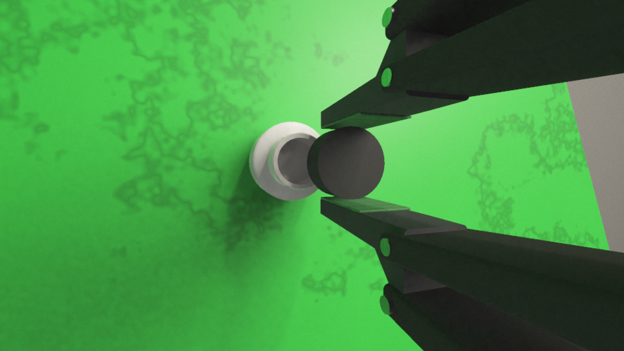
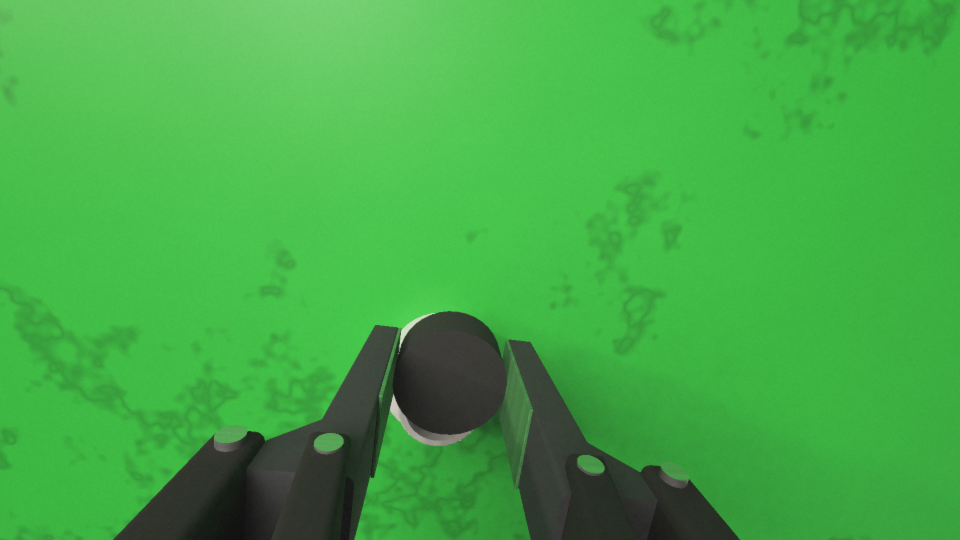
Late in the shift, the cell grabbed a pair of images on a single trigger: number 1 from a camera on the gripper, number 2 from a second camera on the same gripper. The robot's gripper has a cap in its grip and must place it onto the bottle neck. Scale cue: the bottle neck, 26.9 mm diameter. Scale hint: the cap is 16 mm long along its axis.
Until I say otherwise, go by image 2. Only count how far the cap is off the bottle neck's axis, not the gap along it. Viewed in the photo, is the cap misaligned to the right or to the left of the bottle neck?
Right

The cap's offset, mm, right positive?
3.1 mm

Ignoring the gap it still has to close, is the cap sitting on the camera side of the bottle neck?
Yes

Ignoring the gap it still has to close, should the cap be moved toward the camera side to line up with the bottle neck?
No

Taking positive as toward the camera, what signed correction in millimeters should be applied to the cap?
-18.5 mm
